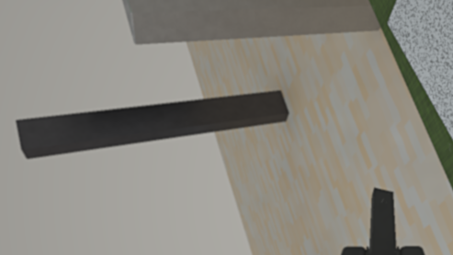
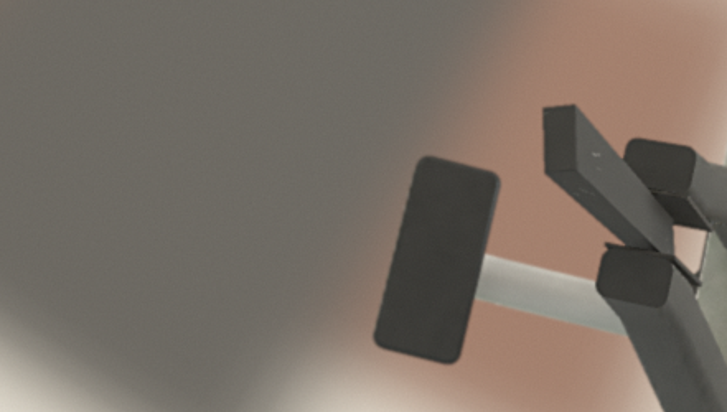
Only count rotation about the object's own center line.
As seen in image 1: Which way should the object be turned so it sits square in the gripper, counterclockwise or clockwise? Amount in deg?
counterclockwise, 15 deg
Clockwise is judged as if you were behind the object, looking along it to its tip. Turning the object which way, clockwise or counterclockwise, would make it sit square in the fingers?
counterclockwise
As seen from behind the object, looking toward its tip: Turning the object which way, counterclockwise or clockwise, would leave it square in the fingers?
counterclockwise
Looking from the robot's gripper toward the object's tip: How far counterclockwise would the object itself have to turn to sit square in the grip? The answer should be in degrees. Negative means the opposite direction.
15
